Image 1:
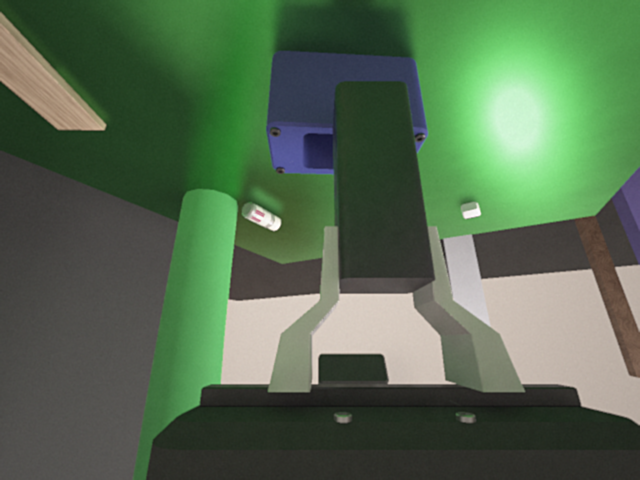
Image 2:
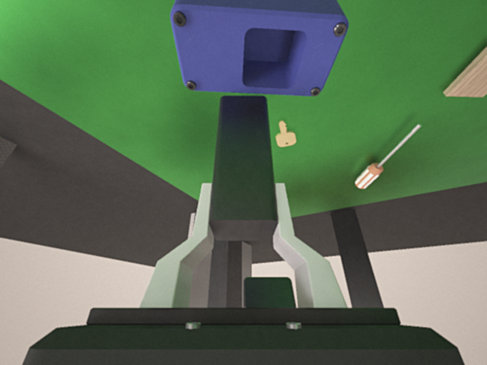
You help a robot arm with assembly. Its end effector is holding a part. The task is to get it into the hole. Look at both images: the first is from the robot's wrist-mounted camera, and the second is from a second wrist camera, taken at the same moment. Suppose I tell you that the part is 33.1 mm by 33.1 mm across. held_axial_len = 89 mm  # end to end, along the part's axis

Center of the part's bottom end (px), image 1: (366, 110)
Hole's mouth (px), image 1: (330, 153)
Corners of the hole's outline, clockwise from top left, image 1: (302, 132), (362, 135), (352, 170), (302, 168)
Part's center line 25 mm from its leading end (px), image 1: (369, 151)
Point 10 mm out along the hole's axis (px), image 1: (330, 166)
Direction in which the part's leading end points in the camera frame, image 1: [0.00, -0.94, 0.35]
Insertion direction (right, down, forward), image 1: [0.00, -0.94, 0.35]
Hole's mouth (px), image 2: (271, 62)
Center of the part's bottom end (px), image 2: (243, 114)
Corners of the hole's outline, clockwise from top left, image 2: (244, 27), (309, 31), (293, 89), (241, 86)
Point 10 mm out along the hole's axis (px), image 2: (273, 71)
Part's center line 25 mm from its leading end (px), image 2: (243, 140)
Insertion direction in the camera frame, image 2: [0.00, -0.86, 0.52]
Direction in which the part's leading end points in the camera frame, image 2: [0.00, -0.86, 0.52]
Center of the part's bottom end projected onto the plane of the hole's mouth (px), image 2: (243, 112)
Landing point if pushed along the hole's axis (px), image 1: (366, 105)

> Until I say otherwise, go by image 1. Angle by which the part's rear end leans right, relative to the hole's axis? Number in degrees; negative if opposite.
0

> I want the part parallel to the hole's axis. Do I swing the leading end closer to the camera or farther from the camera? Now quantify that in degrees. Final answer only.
0 degrees

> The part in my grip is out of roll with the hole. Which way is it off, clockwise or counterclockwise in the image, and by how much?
Counterclockwise, by 3°.

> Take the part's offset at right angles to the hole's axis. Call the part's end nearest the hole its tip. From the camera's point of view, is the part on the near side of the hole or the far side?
The near side.

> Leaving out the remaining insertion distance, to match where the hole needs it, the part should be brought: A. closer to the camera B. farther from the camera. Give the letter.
B

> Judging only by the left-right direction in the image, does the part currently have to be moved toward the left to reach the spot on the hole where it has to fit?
Yes

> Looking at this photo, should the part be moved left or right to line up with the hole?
It should be moved left.

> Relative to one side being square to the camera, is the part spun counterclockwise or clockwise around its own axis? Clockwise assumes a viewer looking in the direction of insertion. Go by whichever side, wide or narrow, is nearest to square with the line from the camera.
Clockwise
